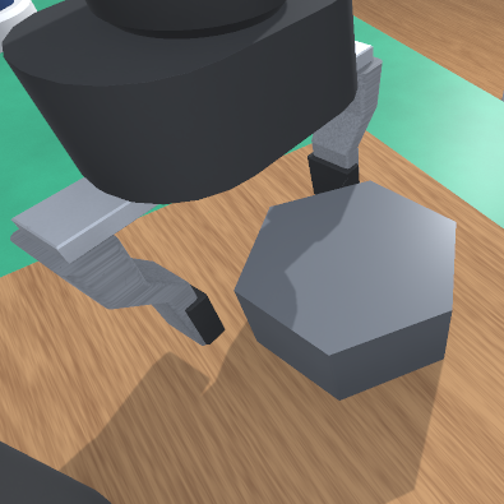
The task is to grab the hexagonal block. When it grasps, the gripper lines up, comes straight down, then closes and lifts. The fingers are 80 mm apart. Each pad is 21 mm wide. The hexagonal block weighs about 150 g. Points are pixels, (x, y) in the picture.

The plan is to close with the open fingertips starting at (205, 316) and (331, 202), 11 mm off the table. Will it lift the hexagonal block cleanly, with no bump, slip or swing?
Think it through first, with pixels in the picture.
Way in: clear.
The fingers overlap it by 22 mm from their tips.
They meet a corner or a slope.
That's too steep for friction to hold.
Answer: No
